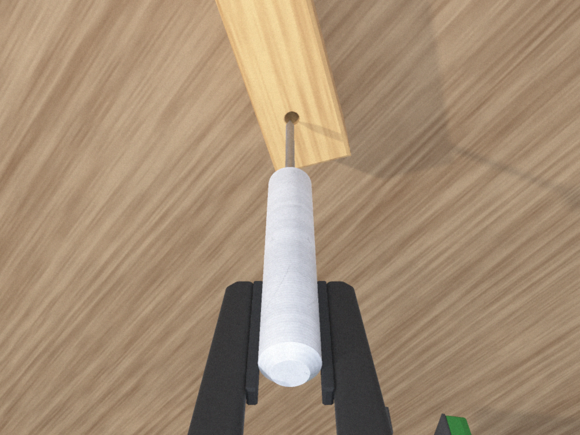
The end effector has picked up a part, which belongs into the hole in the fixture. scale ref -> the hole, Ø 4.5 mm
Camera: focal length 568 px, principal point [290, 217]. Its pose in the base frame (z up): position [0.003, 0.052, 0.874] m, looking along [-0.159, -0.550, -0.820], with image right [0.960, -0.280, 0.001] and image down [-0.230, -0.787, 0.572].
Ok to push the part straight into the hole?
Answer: Yes. It's lined up and straight, so slide it straight in.
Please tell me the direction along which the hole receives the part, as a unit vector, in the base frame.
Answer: [0.00, 0.00, -1.00]
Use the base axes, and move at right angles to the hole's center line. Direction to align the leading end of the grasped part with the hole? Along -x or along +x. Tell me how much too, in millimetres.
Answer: +x, 0.6 mm
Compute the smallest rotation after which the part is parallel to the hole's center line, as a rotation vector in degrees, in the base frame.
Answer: [0, 0, 0]
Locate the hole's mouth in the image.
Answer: [292, 118]
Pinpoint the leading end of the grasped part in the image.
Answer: [290, 120]
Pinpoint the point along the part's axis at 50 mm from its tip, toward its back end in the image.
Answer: [290, 216]
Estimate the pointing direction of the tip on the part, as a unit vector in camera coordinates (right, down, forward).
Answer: [0.00, -0.57, 0.82]
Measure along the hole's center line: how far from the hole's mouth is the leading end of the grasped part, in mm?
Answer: 1.3 mm
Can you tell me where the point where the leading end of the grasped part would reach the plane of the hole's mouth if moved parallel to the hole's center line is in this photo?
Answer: [289, 118]
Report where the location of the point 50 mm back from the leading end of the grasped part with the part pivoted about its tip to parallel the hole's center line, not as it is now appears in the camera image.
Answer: [290, 216]
